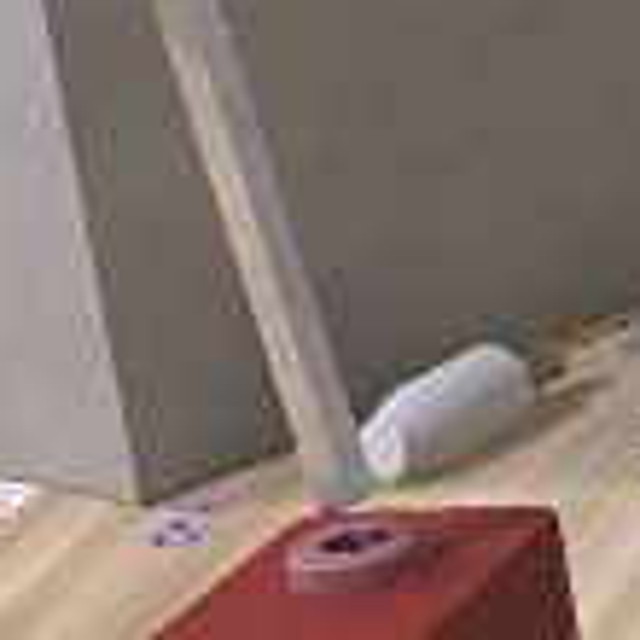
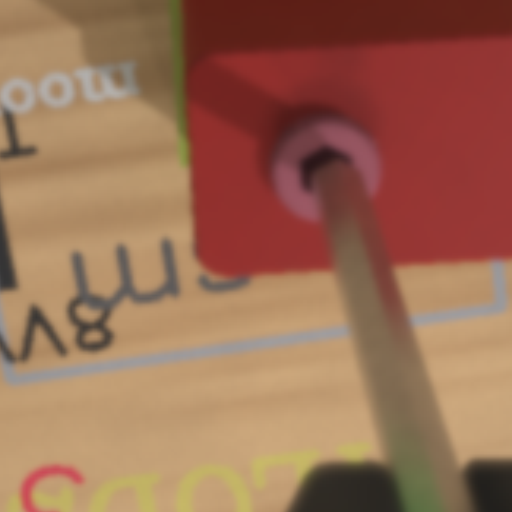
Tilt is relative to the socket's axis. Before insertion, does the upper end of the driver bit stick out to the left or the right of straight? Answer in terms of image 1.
left
